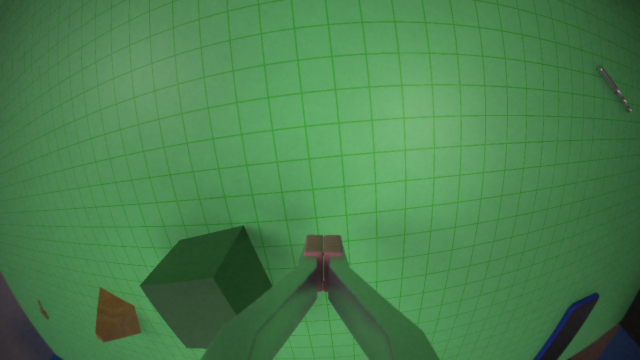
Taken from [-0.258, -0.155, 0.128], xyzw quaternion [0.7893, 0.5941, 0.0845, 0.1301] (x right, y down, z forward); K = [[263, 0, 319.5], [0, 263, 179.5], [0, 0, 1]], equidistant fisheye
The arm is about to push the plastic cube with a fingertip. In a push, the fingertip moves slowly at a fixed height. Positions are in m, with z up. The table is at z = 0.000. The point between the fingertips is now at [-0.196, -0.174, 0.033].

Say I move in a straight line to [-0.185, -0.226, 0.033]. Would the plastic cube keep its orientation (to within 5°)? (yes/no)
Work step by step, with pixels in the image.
The push goes from [323, 254] to [229, 290].
In the image, it goes mostly left.
The center of mass is at [212, 289]. Projected to the push's height, it's at [207, 299].
The push's line passes through the center of mass.
Pushing left, through the center of mass, slides it with almost no turn.
Answer: yes

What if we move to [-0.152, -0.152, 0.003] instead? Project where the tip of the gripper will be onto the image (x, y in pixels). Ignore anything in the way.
[377, 275]

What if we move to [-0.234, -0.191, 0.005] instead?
[269, 166]

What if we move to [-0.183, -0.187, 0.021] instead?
[304, 266]

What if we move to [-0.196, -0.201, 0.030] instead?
[267, 262]
